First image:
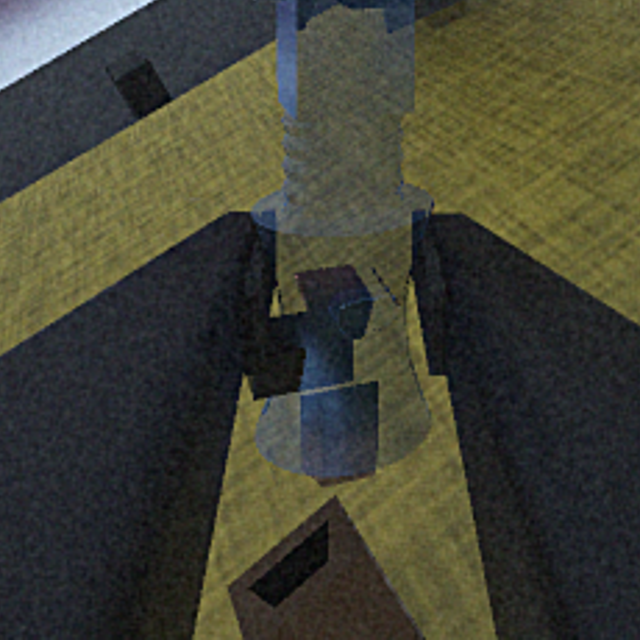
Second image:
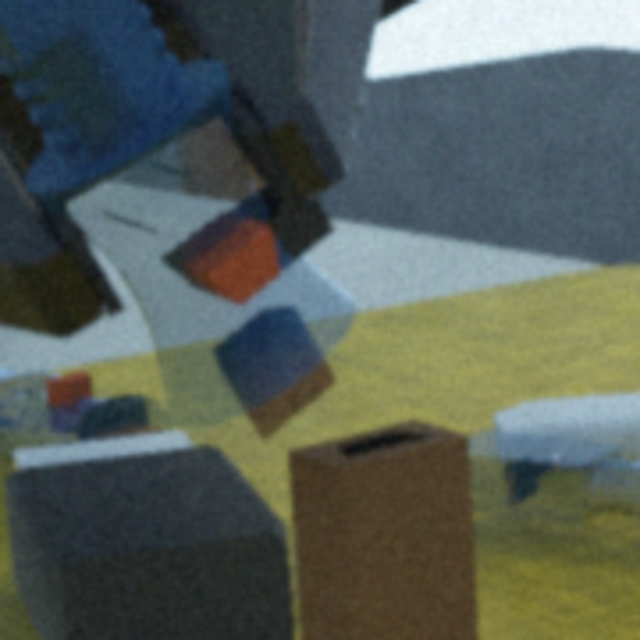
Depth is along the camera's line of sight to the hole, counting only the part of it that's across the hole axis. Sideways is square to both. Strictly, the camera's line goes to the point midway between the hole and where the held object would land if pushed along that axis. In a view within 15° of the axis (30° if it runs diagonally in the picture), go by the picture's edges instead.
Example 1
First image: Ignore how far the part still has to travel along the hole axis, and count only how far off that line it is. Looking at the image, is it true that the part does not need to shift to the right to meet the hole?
Yes

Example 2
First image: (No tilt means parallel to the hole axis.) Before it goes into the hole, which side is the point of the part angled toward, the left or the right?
It's angled toward the left.

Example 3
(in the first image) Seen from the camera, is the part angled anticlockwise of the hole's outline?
No

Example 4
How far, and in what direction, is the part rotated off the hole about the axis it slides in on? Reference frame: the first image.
6 degrees clockwise

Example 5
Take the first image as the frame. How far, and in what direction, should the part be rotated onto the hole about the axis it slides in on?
6 degrees counterclockwise
